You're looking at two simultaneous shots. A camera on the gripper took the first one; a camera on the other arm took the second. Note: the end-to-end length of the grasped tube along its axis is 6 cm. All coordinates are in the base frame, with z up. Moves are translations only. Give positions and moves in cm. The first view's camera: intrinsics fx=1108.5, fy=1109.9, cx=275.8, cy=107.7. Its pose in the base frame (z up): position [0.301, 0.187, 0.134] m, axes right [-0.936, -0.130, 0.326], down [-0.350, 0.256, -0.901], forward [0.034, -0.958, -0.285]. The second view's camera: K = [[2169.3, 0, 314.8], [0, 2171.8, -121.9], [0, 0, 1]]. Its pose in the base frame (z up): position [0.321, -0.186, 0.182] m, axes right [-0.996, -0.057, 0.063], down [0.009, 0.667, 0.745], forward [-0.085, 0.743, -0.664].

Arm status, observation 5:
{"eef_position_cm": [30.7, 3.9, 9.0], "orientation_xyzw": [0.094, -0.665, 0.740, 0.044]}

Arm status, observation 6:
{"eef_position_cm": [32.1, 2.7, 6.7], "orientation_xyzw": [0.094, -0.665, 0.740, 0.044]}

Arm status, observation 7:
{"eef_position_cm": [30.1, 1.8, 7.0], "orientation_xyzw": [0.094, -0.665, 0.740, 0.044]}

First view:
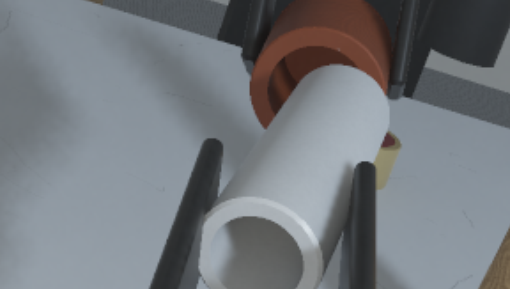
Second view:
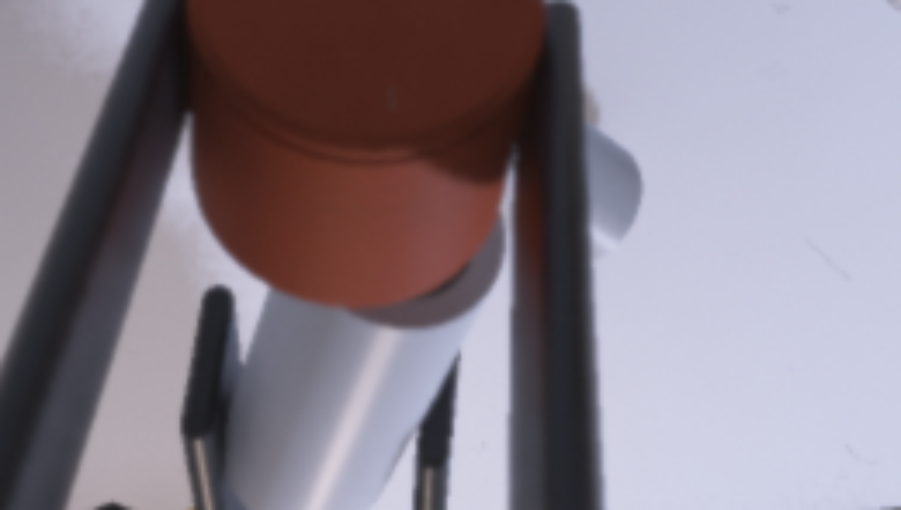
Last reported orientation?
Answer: [0.094, -0.665, 0.740, 0.044]
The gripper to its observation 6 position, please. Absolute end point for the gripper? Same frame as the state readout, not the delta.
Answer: [32.1, 2.7, 6.7]
